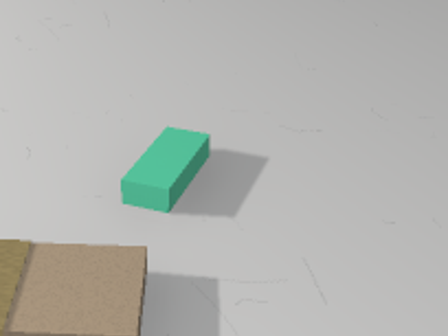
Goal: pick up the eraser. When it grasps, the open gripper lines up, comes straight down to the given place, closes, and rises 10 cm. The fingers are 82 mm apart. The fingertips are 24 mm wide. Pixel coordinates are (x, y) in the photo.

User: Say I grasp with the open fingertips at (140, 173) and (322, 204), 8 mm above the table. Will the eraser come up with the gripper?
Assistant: No.
